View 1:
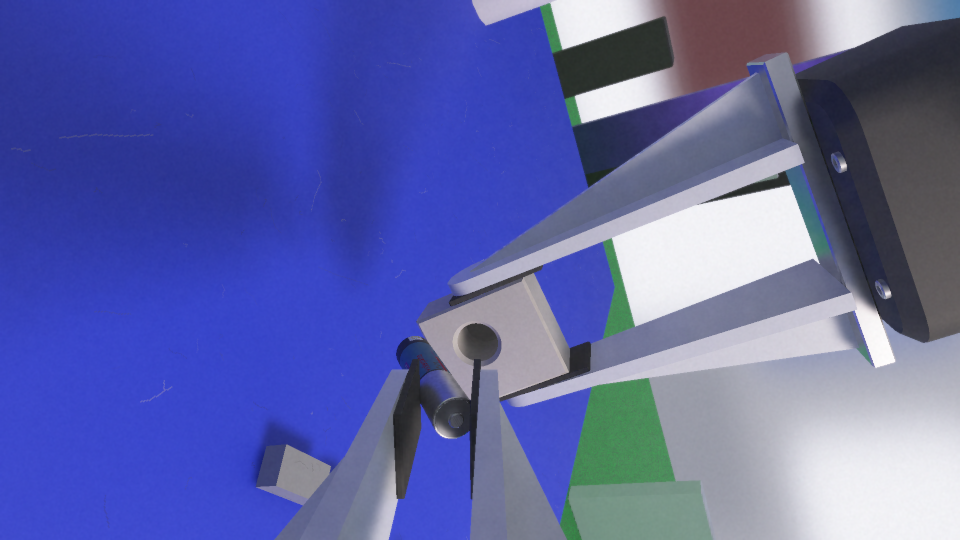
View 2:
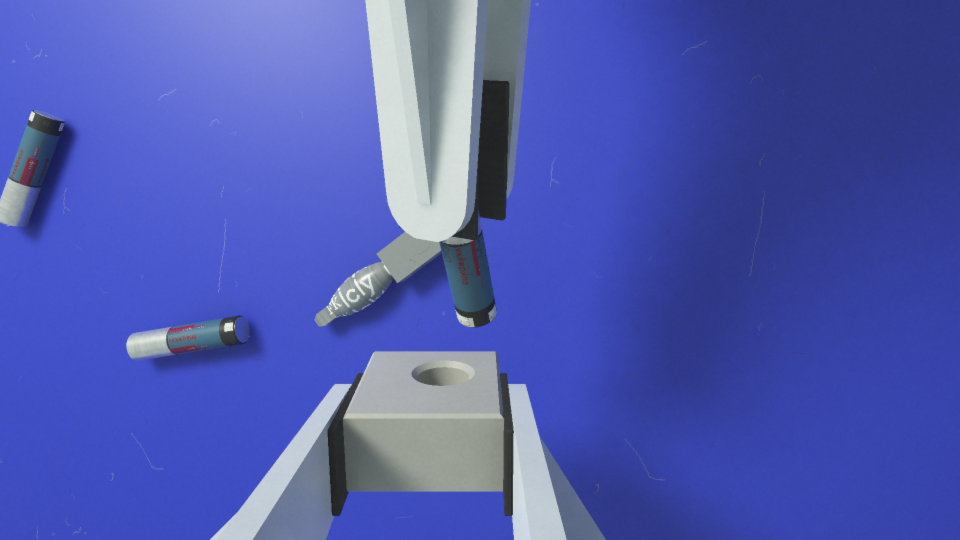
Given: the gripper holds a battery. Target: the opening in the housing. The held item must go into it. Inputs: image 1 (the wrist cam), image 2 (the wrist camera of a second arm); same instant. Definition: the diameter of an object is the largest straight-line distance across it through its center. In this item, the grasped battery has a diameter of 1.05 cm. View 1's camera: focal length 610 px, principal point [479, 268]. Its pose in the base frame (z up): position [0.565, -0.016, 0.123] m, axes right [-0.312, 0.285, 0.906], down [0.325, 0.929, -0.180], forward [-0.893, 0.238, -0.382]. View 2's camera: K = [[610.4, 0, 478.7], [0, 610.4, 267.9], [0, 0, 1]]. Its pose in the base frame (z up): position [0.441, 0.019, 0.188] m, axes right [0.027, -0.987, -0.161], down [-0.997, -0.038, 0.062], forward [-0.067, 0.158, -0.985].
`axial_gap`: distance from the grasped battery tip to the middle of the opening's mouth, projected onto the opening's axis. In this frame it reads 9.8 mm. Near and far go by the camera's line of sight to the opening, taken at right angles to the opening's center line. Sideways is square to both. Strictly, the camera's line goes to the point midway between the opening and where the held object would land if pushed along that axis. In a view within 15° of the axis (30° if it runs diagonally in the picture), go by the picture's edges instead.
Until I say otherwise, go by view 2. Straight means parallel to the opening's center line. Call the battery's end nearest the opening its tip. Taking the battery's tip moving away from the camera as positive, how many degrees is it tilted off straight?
26°
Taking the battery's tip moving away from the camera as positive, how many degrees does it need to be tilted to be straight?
-26°
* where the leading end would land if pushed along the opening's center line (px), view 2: [477, 349]
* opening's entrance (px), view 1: [477, 344]
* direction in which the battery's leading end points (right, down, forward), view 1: [-0.32, -0.22, 0.92]
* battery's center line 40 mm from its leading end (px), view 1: [450, 411]
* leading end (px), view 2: [477, 314]
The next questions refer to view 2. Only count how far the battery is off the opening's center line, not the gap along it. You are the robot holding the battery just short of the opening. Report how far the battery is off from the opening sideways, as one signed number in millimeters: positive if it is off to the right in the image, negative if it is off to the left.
+9 mm
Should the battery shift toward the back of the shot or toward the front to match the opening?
Toward the front
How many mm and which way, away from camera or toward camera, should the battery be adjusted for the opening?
15 mm toward the camera.
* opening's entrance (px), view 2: [443, 372]
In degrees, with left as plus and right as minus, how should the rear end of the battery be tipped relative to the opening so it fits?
-9°
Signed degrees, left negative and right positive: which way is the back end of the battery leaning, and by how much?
-9°
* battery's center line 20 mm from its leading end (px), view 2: [464, 254]
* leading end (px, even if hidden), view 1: [413, 352]
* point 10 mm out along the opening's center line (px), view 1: [471, 358]
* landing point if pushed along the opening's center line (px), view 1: [421, 338]
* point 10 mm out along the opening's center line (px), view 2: [442, 333]
